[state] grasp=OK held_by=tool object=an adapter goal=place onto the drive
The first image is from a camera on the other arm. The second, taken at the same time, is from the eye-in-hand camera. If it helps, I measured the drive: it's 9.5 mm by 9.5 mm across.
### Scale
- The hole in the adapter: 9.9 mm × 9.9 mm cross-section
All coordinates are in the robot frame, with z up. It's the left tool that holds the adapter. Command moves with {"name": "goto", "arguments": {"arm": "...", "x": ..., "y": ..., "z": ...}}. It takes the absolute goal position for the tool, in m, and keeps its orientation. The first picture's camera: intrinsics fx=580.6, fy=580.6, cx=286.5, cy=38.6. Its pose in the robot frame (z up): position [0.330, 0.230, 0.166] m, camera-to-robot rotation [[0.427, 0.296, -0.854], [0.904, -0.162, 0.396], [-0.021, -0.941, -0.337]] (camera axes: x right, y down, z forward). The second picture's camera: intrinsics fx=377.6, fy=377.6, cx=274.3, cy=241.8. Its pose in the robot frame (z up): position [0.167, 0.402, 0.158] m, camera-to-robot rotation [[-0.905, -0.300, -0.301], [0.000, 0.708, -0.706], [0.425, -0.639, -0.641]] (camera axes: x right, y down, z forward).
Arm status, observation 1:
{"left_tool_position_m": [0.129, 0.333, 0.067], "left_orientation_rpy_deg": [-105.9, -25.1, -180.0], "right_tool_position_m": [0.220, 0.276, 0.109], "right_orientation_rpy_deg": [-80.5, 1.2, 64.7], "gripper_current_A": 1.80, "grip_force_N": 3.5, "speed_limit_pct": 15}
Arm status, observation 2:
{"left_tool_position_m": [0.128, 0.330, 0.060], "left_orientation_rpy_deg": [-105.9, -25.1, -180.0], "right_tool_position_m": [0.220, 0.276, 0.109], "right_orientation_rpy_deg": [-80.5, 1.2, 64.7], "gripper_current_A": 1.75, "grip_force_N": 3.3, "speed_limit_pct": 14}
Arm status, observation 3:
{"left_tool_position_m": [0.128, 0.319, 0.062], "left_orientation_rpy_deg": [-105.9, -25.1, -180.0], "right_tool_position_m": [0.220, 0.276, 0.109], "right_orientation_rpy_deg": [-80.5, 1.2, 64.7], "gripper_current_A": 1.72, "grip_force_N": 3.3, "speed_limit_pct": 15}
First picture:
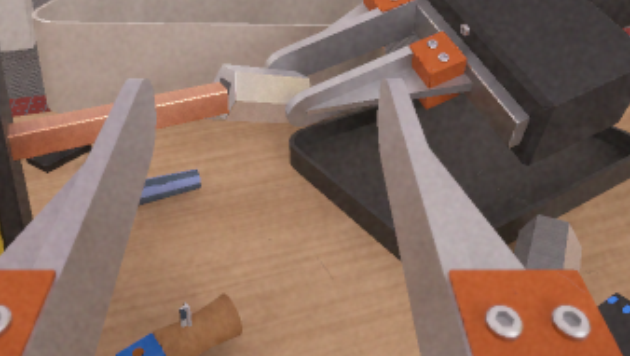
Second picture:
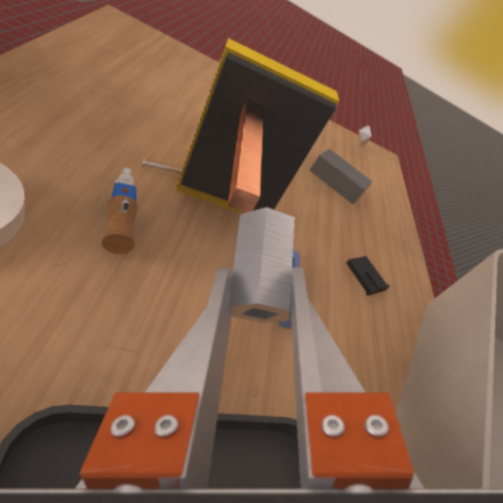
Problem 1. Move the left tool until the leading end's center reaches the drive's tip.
{"name": "goto", "arguments": {"arm": "left", "x": 0.139, "y": 0.315, "z": 0.065}}
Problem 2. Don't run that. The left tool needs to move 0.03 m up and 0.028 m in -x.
{"name": "goto", "arguments": {"arm": "left", "x": 0.100, "y": 0.319, "z": 0.092}}
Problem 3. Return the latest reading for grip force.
3.3 N
